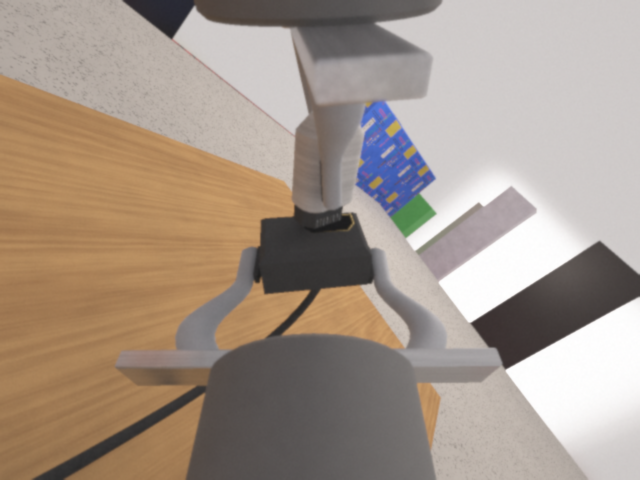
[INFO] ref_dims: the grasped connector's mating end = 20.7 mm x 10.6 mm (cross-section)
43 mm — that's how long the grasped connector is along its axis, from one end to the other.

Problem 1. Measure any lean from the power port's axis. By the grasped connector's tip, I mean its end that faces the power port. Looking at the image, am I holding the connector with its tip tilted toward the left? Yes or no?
Yes
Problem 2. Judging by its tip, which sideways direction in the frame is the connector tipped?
Left
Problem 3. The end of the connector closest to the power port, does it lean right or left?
It leans left.
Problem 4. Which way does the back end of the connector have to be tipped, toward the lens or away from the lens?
Toward the lens
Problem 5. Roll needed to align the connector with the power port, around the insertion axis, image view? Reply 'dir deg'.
cw 31
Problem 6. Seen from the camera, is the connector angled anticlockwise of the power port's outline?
Yes
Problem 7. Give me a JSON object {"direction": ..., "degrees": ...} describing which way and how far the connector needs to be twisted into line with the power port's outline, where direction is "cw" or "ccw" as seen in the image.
{"direction": "cw", "degrees": 31}
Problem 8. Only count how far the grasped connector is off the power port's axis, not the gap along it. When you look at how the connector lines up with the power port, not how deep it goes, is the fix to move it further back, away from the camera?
No
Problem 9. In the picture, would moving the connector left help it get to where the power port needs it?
No
